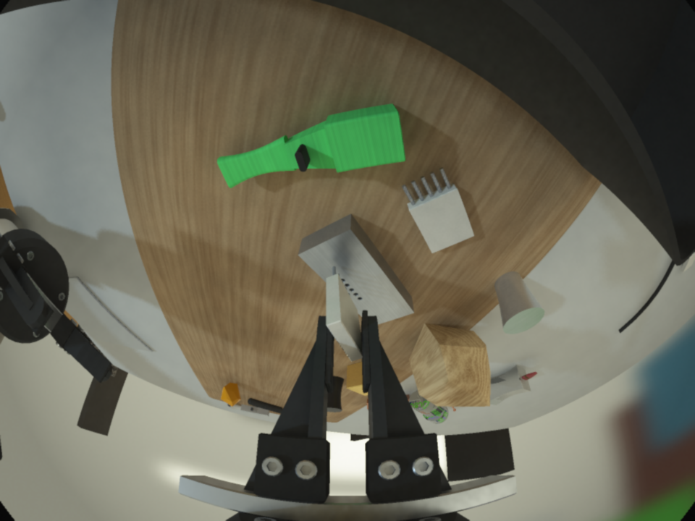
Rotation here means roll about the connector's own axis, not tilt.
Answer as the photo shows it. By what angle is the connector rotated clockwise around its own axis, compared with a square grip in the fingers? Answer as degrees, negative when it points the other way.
-22.7
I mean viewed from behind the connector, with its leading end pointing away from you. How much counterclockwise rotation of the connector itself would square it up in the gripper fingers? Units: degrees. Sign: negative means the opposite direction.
-22.7
